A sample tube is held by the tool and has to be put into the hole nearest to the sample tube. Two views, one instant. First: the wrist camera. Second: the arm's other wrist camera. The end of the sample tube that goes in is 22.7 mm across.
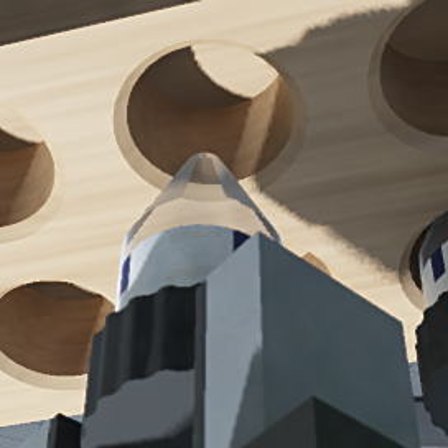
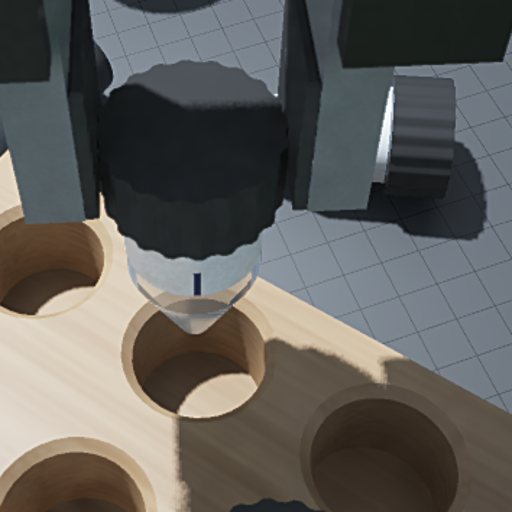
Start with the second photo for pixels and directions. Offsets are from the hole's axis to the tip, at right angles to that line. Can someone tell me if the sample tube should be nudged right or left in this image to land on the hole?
It should be nudged right.
